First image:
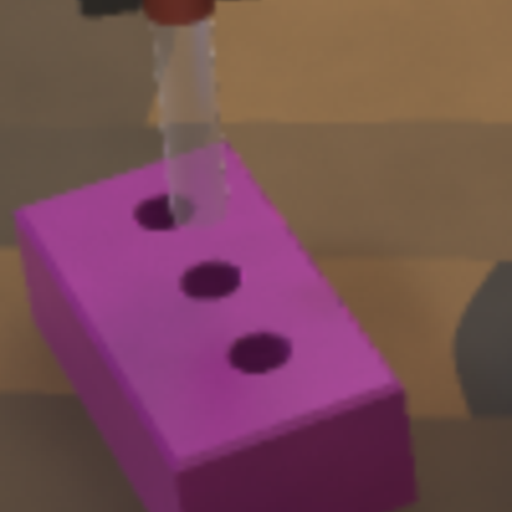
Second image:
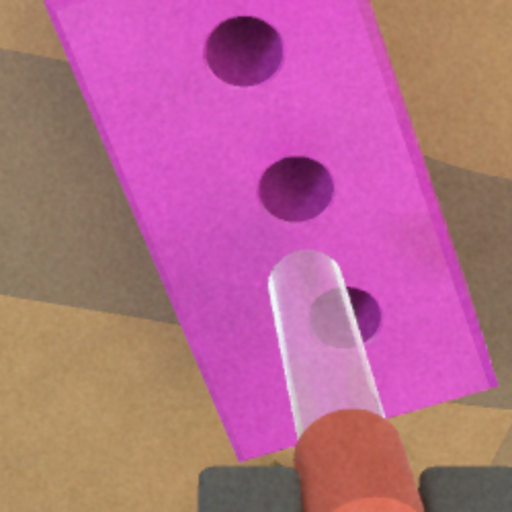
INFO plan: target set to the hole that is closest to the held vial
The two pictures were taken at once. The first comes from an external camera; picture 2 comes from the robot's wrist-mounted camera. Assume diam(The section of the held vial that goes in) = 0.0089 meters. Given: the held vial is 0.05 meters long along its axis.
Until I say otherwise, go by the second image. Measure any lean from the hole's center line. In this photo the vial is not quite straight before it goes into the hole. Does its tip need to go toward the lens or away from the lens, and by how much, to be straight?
Toward the lens, 6°
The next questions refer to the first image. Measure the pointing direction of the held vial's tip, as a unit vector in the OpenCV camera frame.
[0.03, 0.90, 0.44]
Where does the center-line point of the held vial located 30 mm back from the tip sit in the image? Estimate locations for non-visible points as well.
(183, 44)
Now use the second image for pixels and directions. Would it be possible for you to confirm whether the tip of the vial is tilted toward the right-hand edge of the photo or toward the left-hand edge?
It is tilted toward the left-hand edge.
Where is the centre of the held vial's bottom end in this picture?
(304, 280)
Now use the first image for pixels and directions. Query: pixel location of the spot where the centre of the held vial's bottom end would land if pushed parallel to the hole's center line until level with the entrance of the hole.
(211, 292)
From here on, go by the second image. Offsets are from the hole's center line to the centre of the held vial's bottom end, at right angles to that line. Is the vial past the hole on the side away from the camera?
Yes
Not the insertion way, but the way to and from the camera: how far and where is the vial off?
3 mm too far from the camera
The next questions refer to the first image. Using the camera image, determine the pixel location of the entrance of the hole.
(210, 279)
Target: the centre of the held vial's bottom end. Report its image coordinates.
(200, 215)
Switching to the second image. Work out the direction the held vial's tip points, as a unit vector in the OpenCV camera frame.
[-0.05, -0.23, 0.97]
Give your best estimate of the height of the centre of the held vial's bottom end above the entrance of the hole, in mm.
15 mm
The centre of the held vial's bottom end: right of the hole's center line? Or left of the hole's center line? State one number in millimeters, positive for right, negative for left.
0
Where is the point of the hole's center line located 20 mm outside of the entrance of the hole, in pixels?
(308, 280)
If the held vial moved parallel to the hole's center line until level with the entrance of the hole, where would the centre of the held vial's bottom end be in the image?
(296, 212)
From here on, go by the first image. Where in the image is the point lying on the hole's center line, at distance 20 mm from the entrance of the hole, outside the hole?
(195, 178)
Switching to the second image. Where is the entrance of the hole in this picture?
(296, 190)
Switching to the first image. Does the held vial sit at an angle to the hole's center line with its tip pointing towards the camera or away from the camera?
Towards
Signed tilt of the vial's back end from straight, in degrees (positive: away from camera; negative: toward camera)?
+6°
